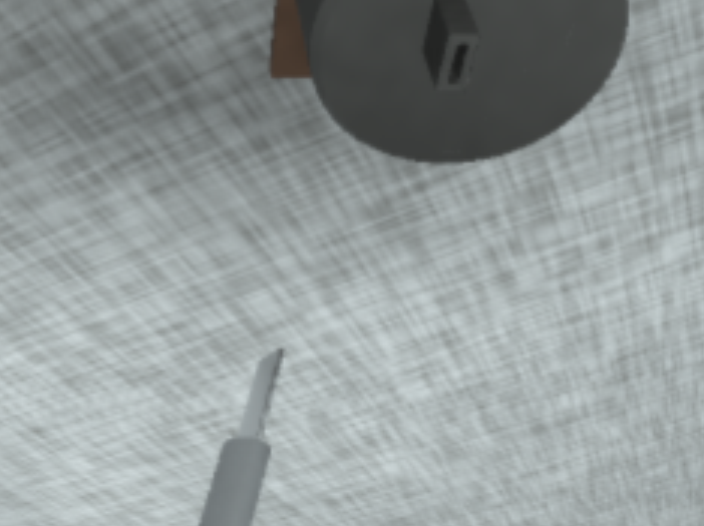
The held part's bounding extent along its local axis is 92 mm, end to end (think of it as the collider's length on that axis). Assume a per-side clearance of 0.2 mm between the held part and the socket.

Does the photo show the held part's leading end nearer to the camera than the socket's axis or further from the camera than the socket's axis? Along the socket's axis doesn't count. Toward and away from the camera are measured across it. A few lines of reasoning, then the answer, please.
Tip at x=271, y=355, socket at x=458, y=64
Gap along the axis ≈ 19.3 mm
Pushed straight in, it lands at x=262, y=259
Its miss has a component of 151.4 px further from the camera
Scale that way ≈ 4.48 px/mm
Offset = 151.4 / 4.48 = 33.8 mm
=> Further
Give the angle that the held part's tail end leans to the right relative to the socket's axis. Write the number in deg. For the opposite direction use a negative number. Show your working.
Tip at x=271, y=355
20 mm back along its center line: x=240, y=470
If it were straight, that would be at x=282, y=470
The difference has a component of 42.2 px to the left
At about 6.8 px/mm, that's 42.2 / 6.8 = 6.2 mm
Its tail end leans asin(6.2 / 20) = 18° that way, so its tip points to the right
=> -18
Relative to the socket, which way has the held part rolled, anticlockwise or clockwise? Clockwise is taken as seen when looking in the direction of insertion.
Clockwise
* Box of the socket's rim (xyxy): [447, 44, 468, 84]
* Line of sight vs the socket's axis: 43 degrees
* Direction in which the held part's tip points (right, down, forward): [0.30, -0.81, 0.51]
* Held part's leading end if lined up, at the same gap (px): x=492, y=163
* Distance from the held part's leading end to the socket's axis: 49.1 mm
